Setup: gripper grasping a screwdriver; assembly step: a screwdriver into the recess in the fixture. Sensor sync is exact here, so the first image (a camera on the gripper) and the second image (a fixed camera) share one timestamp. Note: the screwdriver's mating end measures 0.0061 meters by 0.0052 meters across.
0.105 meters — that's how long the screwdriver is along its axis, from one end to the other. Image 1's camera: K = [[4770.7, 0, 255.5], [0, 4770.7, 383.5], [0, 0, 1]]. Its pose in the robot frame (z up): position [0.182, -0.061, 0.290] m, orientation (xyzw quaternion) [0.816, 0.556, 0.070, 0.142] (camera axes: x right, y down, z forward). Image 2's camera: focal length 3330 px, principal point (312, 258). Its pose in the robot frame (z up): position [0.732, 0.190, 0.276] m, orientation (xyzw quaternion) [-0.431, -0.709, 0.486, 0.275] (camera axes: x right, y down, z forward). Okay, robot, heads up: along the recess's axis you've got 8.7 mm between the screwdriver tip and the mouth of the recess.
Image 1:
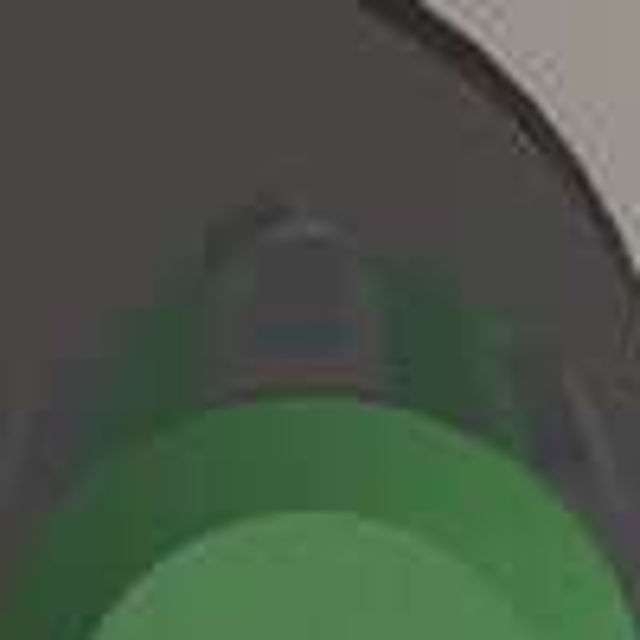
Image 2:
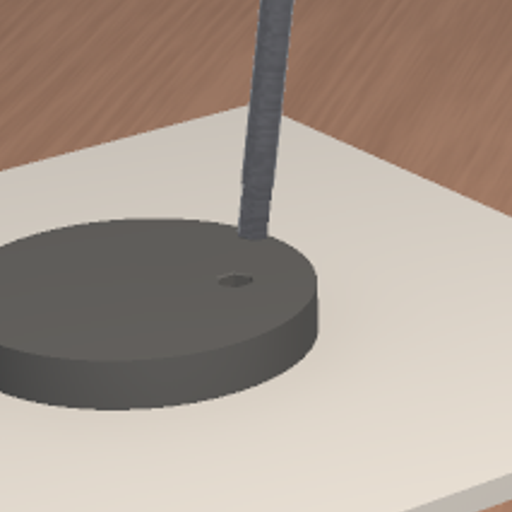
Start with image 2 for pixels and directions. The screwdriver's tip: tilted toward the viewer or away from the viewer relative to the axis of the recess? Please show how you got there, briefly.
Tip at (251, 236)
30 mm back along its center line: (268, 77)
If it were straight, that would be at (245, 79)
The difference has a component of 3.4 px away from the viewer
At about 1.83 px/mm, that's 3.4 / 1.83 = 1.9 mm
Its back end leans asin(1.9 / 30) = 4° that way, so its tip points toward the viewer
Final answer: toward
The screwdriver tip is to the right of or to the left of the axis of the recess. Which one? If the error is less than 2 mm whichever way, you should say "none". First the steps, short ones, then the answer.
Tip at (251, 236), recess at (235, 279)
Gap along the axis ≈ 8.7 mm
Pushed straight in, it lands at (253, 280)
Its miss has a component of 18.4 px to the right
Scale that way ≈ 5.46 px/mm
Offset = 18.4 / 5.46 = 3.4 mm
Final answer: right
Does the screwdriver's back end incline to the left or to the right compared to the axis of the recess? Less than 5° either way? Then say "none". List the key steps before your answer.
Tip at (251, 236)
30 mm back along its center line: (268, 77)
If it were straight, that would be at (245, 79)
The difference has a component of 23.3 px to the right
At about 5.59 px/mm, that's 23.3 / 5.59 = 4.2 mm
Its back end leans asin(4.2 / 30) = 8° that way, so its tip points to the left
Final answer: right
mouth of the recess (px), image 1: (259, 262)
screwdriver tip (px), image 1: (303, 269)
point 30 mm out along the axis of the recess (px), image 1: (233, 440)
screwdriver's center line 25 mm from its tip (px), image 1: (304, 345)
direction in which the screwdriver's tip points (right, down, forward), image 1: [0.01, -0.16, 0.99]
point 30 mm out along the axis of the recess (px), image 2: (228, 124)
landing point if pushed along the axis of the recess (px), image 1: (308, 223)
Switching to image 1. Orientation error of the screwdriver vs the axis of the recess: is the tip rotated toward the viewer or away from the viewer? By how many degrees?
away, 9°
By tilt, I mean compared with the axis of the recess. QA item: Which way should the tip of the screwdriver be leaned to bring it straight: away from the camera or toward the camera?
The tip should be leaned 9° toward the camera.
